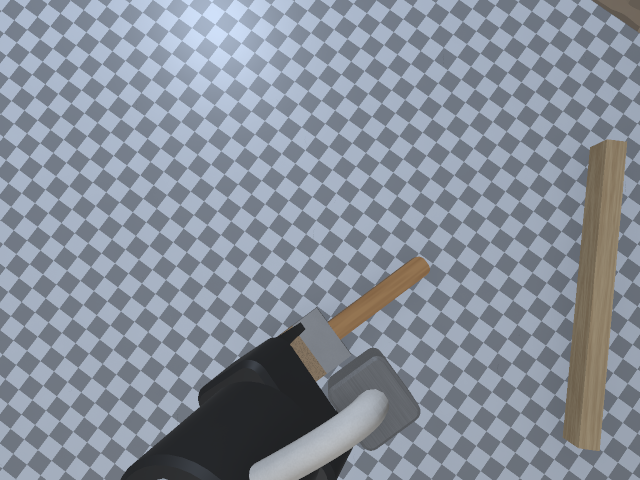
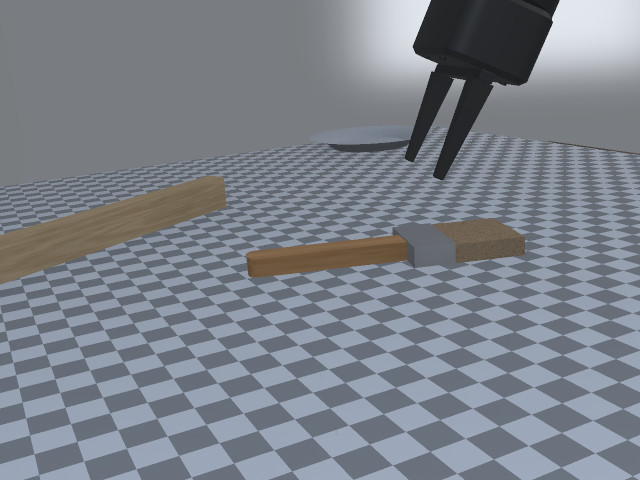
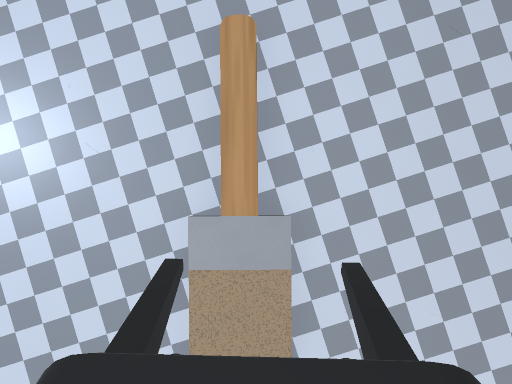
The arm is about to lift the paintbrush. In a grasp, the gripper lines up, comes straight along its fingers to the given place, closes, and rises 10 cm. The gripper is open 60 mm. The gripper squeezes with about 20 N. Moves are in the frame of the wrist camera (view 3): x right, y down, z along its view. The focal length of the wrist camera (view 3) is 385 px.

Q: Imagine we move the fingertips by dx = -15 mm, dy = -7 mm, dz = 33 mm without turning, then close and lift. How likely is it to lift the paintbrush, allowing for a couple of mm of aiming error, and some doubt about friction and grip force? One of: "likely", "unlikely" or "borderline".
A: unlikely

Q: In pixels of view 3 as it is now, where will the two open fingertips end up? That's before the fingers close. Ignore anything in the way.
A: (165, 236) and (293, 238)
